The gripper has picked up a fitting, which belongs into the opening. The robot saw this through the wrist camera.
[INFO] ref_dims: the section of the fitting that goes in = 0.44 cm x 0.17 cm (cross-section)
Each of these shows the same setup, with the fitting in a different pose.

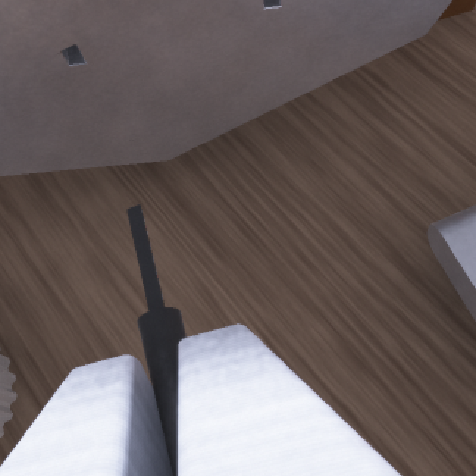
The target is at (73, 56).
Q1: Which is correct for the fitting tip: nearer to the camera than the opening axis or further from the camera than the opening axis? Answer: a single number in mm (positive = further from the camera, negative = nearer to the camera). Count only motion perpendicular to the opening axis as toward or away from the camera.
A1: -1.7
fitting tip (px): (135, 213)
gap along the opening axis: 25.5 mm

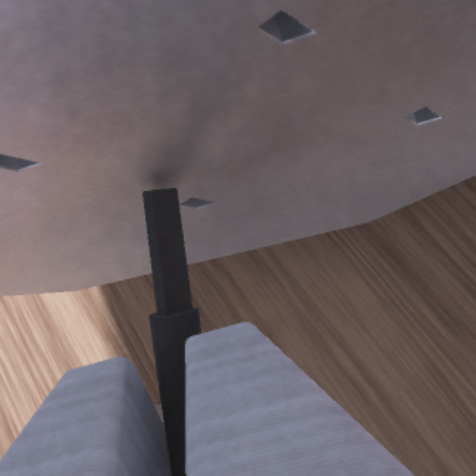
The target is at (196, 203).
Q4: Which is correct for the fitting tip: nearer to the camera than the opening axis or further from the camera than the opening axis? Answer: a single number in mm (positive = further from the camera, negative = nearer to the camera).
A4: -10.5
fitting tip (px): (158, 189)
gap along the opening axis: 0.6 mm

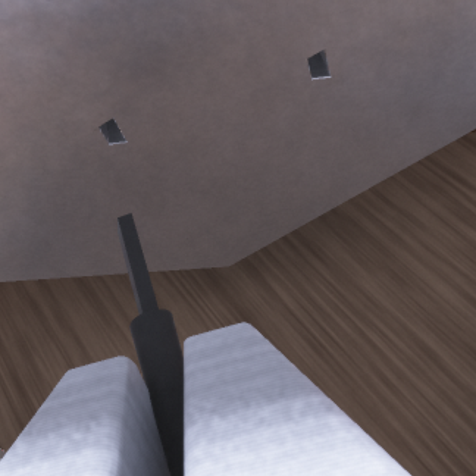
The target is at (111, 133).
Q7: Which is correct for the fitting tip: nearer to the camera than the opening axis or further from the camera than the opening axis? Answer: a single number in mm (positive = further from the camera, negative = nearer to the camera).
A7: 1.1
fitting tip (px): (124, 223)
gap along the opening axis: 14.0 mm

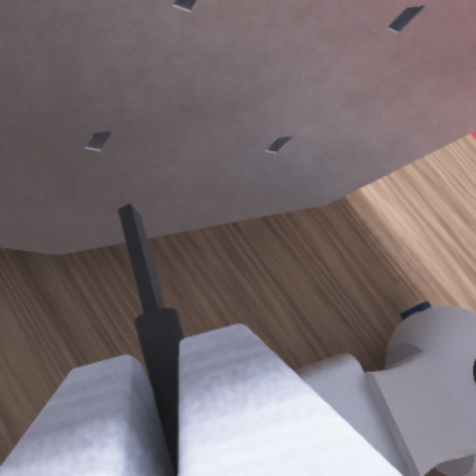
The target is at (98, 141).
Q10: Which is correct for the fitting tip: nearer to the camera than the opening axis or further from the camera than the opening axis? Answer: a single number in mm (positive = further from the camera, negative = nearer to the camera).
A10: -4.5
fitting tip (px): (128, 211)
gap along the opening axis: 12.5 mm

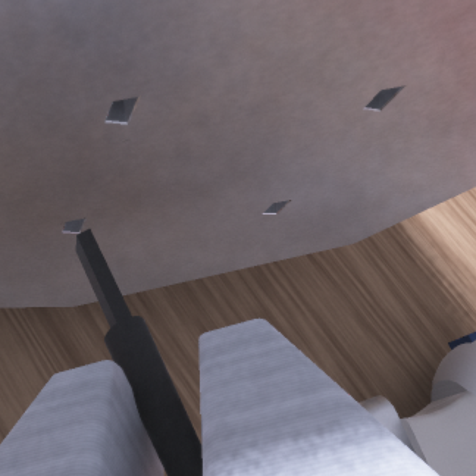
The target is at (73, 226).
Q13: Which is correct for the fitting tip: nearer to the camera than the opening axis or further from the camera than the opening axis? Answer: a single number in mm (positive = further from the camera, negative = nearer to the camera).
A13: -3.1
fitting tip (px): (82, 240)
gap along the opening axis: 3.0 mm

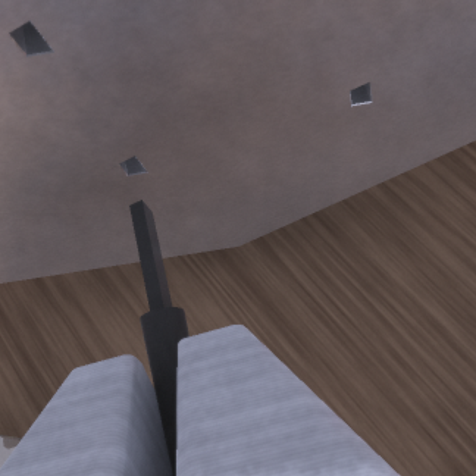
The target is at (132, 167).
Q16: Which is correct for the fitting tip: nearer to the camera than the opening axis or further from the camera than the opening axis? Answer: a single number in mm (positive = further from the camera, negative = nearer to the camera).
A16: 0.0
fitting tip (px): (140, 207)
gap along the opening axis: 5.4 mm

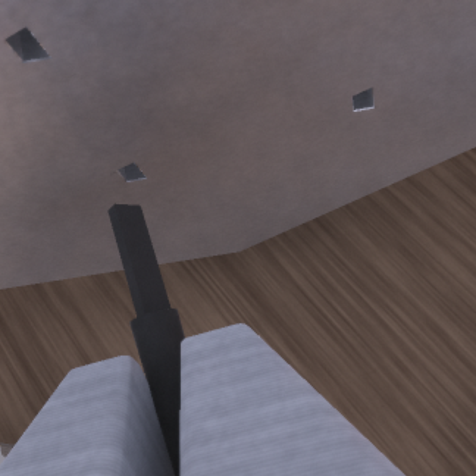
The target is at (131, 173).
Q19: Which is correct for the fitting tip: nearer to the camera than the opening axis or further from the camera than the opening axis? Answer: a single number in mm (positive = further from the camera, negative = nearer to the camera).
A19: -0.7
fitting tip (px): (122, 207)
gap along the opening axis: 4.4 mm

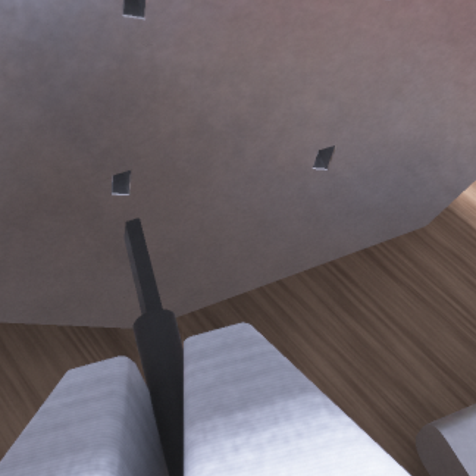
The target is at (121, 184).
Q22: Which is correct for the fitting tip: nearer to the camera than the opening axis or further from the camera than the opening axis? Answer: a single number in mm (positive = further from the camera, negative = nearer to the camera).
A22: 0.0
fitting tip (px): (131, 228)
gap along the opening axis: 7.1 mm
